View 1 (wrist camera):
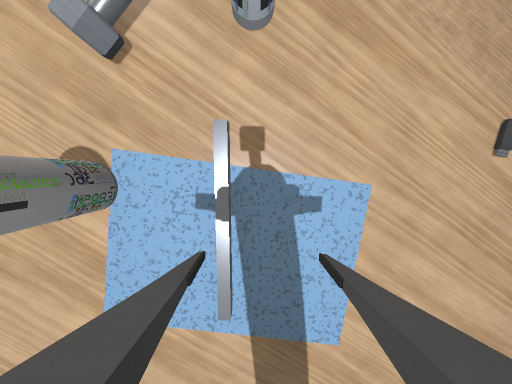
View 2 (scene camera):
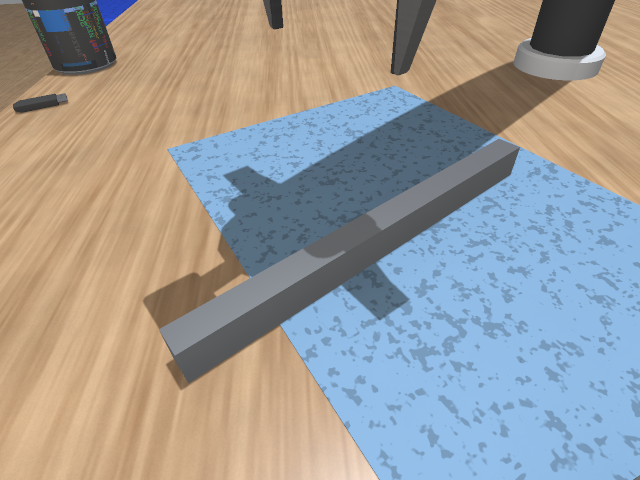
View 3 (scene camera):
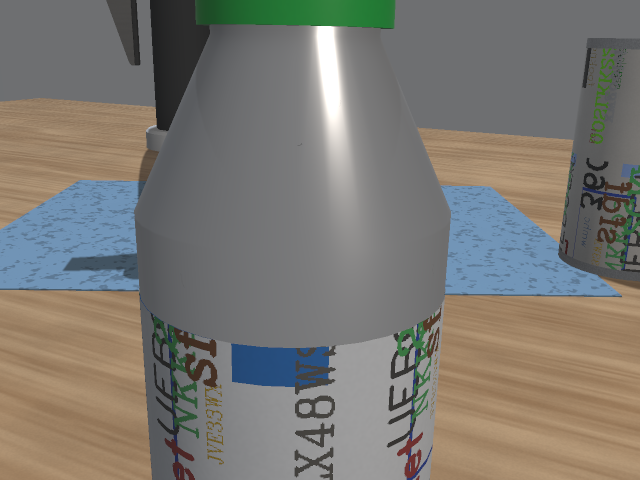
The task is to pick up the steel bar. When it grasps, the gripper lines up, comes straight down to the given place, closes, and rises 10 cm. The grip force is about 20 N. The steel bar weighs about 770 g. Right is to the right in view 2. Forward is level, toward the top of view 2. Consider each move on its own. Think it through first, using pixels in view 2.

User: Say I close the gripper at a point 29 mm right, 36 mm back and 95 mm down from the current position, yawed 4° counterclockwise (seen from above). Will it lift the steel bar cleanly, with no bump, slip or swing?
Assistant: Open fingertips: (328, 201) and (445, 278)
Their height above the table: 8 mm
Way in: clear.
The fingers overlap it by 15 mm from their tips.
Width at the pads: 16 mm
Once gripped, the pads press on it head-on.
Weight: about 770 g
Center of mass: (381, 231), 0 mm horizontally from the middle of where it's gripped
The pads can hold that.
Answer: Yes

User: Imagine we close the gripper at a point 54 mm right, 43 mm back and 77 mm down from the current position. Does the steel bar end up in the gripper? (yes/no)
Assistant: Open fingertips: (371, 182) and (503, 265)
Their height above the table: 26 mm
Way in: clear.
Between the pads: nothing. They close 3 mm short of it.
Answer: no

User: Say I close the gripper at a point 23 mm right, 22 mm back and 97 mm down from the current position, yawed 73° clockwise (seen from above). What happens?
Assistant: Open fingertips: (325, 267) and (401, 187)
Their height above the table: 7 mm
Way in: a finger hits the steel bar at (327, 250).
Answer: A finger hits the steel bar on the way in.

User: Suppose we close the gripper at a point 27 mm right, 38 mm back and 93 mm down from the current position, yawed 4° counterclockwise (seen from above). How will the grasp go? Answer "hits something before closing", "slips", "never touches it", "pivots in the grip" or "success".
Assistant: Open fingertips: (325, 201) and (443, 278)
Their height above the table: 11 mm
Way in: clear.
The fingers overlap it by 12 mm from their tips.
Width at the pads: 16 mm
Once gripped, the pads press on it head-on.
Weight: about 770 g
Center of mass: (381, 231), 3 mm horizontally from the middle of where it's gripped
The pads can hold that.
Answer: success
